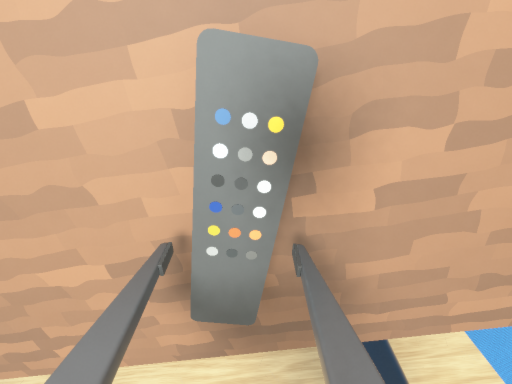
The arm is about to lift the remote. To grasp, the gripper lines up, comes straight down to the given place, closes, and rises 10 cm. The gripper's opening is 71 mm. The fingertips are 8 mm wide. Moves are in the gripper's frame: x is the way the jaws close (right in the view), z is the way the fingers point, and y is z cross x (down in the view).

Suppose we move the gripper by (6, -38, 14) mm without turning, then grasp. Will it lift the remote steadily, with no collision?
Yes

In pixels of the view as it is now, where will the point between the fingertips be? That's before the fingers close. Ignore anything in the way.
(244, 179)

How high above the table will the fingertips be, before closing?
6 mm
